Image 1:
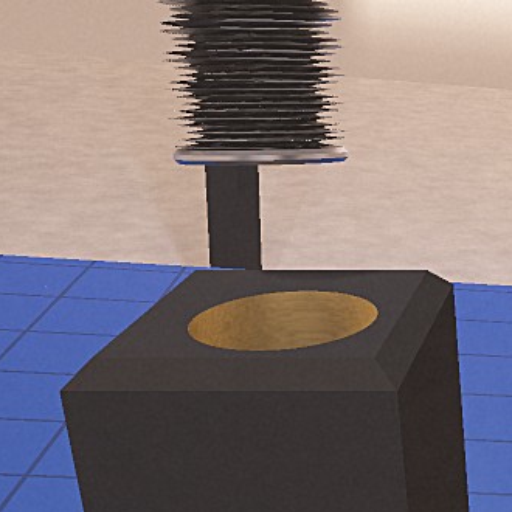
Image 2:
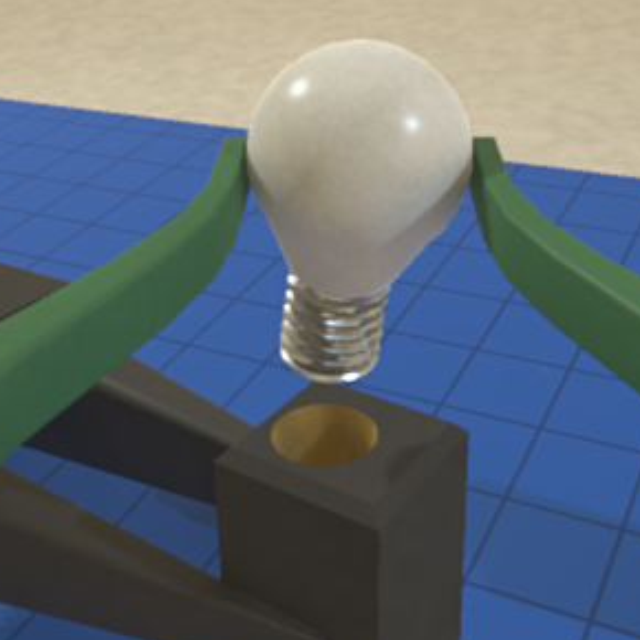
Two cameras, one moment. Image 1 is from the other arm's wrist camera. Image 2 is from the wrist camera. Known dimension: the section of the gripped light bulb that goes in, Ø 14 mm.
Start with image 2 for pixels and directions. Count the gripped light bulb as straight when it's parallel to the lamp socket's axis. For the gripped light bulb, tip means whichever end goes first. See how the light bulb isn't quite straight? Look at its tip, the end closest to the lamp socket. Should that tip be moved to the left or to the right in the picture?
Right
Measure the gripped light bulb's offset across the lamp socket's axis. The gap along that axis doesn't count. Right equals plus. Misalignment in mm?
0.6 mm
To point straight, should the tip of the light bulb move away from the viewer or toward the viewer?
toward
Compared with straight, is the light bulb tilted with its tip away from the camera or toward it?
It's tilted with its tip away from the camera.
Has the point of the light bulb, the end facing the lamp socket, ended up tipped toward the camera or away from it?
Away from it
